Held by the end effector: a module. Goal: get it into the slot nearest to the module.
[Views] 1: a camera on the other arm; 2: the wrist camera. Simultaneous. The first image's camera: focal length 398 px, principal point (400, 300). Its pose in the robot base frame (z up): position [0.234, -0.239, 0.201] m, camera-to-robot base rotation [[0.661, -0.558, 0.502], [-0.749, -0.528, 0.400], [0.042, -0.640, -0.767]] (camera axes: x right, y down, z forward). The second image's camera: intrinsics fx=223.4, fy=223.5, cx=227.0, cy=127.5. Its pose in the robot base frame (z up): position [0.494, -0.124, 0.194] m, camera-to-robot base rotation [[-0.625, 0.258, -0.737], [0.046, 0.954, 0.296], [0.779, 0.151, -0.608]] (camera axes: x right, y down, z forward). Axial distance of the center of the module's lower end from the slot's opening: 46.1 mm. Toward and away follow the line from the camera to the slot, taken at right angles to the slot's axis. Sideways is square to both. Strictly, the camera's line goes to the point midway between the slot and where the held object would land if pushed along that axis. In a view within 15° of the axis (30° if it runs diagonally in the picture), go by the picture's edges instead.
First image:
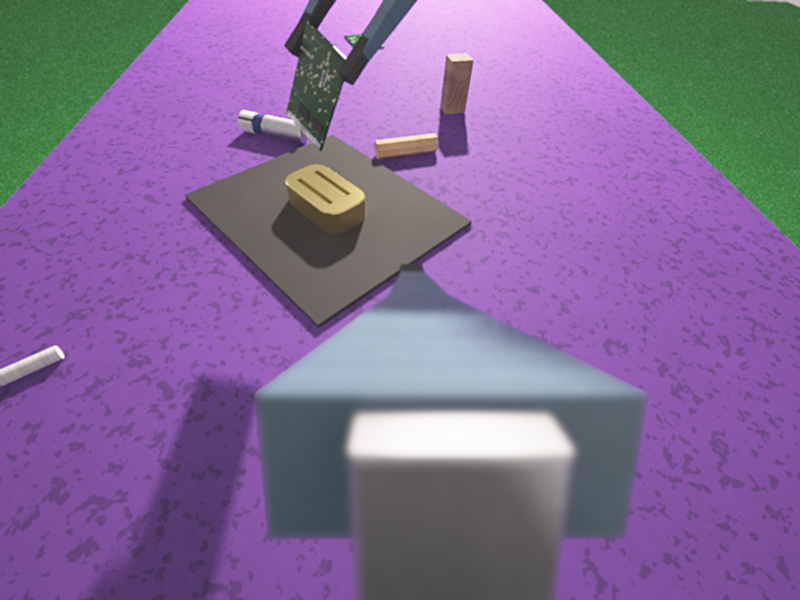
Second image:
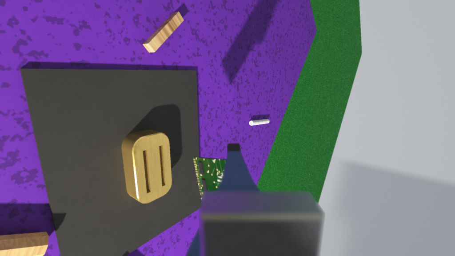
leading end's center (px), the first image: (303, 132)
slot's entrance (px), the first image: (314, 190)
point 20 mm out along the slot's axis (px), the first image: (311, 166)
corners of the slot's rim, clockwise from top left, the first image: (296, 179), (300, 178), (333, 202), (329, 204)
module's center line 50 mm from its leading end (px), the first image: (324, 54)
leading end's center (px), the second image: (198, 179)
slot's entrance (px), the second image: (162, 166)
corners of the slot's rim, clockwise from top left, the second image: (159, 146), (162, 145), (165, 185), (162, 186)
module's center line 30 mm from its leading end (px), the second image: (217, 184)
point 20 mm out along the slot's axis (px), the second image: (175, 171)
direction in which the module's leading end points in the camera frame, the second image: [-0.56, 0.07, 0.82]
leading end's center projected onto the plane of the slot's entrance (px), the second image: (164, 165)
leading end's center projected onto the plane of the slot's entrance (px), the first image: (312, 191)

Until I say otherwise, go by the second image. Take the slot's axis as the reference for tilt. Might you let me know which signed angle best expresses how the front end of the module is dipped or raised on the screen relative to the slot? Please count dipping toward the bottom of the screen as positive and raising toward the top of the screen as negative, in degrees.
+3°

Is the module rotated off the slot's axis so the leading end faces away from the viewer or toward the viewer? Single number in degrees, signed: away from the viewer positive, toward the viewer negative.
22

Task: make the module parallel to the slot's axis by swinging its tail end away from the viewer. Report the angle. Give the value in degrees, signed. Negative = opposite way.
22

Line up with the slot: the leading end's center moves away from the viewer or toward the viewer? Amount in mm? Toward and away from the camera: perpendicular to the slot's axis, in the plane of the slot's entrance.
toward, 2 mm

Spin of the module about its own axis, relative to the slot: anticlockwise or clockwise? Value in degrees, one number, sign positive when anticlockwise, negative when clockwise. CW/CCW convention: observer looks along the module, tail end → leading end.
0

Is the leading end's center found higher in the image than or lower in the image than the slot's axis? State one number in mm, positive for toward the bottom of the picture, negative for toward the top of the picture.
-1
